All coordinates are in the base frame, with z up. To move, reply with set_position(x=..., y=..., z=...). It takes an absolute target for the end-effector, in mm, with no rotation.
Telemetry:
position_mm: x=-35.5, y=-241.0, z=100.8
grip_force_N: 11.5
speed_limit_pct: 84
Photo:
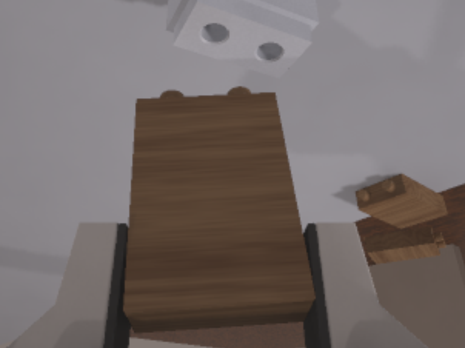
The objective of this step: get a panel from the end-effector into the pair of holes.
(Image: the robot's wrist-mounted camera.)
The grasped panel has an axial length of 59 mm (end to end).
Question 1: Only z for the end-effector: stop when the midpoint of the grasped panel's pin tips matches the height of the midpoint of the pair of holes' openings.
set_position(x=-35.5, y=-241.0, z=82.3)
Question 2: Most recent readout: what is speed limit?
84%
